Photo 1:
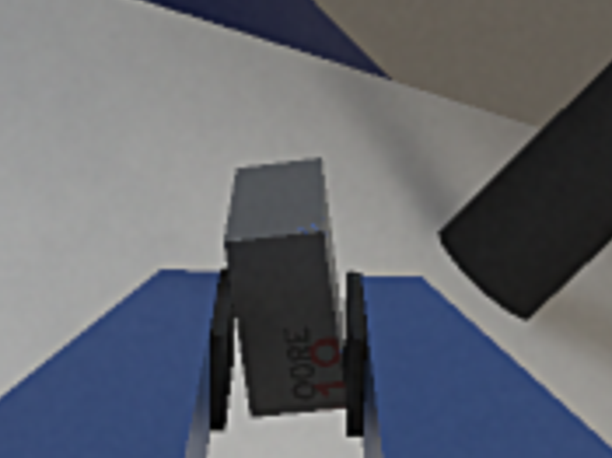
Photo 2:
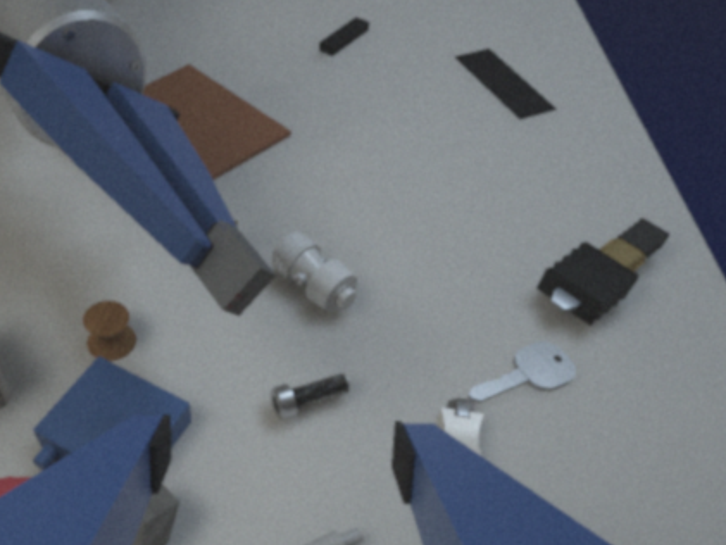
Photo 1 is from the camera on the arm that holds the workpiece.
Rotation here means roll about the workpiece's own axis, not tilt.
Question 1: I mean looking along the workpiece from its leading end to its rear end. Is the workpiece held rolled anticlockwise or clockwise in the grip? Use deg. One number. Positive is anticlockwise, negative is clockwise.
-9

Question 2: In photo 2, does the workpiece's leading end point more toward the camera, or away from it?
toward
